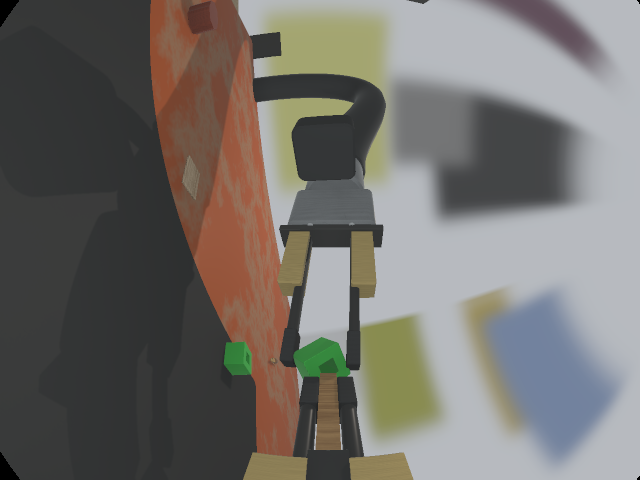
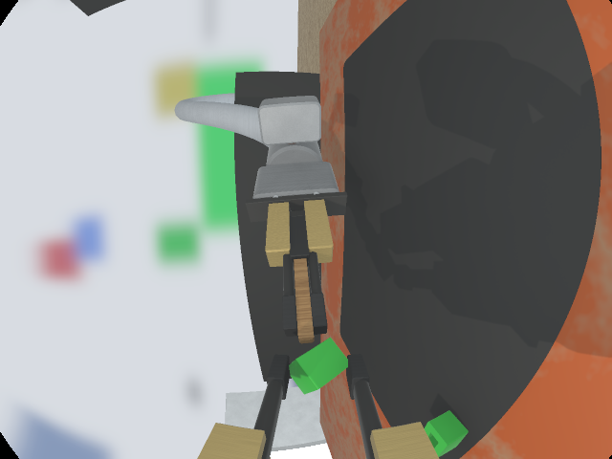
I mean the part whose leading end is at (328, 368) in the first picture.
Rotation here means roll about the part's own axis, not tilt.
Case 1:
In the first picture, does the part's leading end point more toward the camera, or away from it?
toward
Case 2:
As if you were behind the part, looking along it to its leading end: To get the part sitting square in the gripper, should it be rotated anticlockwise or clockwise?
anticlockwise
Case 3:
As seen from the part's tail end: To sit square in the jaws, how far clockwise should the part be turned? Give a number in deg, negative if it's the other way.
-25
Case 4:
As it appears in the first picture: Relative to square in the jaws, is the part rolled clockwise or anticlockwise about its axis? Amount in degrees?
25 deg anticlockwise
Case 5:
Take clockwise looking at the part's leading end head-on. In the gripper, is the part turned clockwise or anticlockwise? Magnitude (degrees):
25 deg anticlockwise
